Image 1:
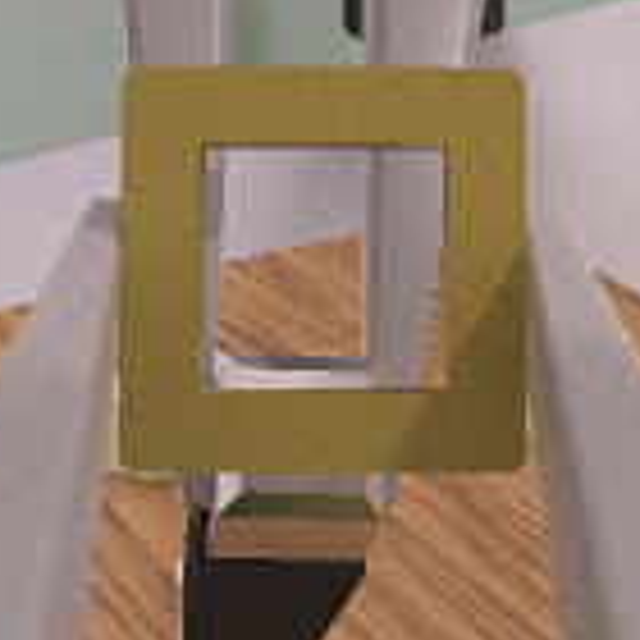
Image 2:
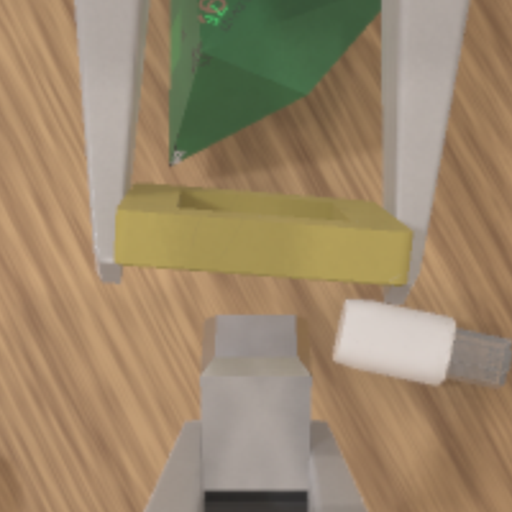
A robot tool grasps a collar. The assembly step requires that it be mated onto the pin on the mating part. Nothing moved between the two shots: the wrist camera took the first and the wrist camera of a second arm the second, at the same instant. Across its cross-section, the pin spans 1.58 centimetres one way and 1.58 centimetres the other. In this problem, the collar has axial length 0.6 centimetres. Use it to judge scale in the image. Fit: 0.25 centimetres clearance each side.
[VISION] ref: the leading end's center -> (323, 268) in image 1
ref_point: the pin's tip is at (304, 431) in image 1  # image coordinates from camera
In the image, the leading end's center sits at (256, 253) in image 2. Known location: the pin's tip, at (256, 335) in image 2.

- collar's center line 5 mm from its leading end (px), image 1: (323, 268)
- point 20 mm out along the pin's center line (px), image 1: (323, 375)
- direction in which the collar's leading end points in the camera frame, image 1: [-0.02, 0.06, 1.00]
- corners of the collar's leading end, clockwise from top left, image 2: (133, 226), (368, 244), (409, 287), (112, 265)
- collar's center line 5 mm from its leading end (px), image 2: (259, 214)
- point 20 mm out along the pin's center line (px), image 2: (256, 209)
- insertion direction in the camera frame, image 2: [0.00, 0.83, 0.56]
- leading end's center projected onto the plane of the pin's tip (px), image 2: (256, 373)
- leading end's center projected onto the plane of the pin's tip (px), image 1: (305, 328)
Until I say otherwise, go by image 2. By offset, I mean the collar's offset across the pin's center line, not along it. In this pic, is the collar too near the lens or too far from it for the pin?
Too near
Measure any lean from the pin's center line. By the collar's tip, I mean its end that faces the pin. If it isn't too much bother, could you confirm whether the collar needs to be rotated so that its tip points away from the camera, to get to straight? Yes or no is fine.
Yes
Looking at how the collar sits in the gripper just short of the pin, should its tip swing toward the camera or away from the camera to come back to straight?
Its tip should swing 18.6° away from the camera.
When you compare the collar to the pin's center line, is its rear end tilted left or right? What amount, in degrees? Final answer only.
right, 4.7°
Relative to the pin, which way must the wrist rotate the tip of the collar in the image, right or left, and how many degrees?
Right, 4.7 degrees
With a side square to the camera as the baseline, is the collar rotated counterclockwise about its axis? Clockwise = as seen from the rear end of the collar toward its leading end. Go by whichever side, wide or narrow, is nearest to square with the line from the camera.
yes
